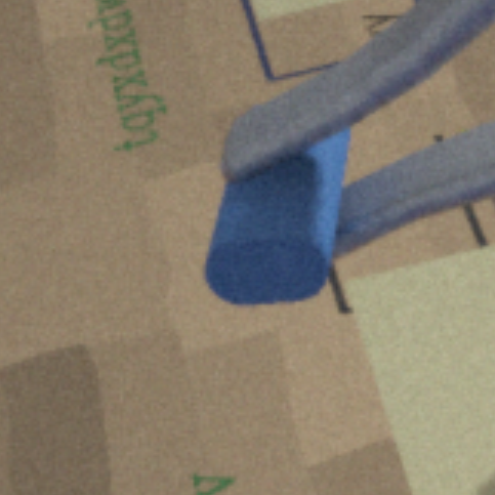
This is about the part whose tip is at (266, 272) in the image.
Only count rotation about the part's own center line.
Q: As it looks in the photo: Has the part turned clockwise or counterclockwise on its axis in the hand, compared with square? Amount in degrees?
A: 23° clockwise
